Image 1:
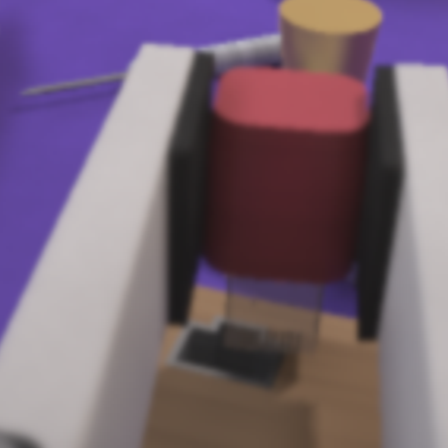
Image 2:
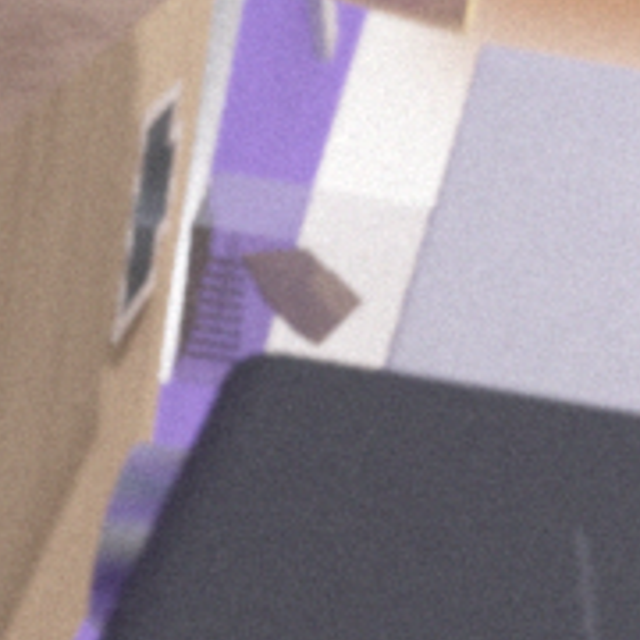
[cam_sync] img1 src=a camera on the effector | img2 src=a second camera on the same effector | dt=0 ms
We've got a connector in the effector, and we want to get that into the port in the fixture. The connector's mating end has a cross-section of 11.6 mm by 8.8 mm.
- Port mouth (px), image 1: [228, 354]
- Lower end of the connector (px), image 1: [270, 335]
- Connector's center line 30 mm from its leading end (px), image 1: [288, 144]
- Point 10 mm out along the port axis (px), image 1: [231, 298]
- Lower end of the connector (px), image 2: [193, 274]
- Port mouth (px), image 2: [148, 205]
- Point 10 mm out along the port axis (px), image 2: [308, 231]
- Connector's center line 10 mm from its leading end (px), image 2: [348, 300]
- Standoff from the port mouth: 3 mm
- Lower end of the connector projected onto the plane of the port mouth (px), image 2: [147, 267]
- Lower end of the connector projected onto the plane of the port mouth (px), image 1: [269, 351]
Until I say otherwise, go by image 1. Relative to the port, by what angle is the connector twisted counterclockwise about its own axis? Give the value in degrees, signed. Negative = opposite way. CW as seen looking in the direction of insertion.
11.6
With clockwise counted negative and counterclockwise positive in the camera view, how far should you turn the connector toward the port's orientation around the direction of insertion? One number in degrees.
-11.6°
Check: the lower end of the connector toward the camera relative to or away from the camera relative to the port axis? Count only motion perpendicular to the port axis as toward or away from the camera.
Away
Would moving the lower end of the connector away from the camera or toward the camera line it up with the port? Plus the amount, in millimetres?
Toward, 1 mm
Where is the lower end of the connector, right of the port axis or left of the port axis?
Right
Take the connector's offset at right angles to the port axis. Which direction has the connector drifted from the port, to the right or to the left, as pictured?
It has drifted to the right.
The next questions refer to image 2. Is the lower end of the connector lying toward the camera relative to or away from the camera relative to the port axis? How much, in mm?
Away, 4 mm
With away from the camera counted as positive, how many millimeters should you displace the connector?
-4 mm
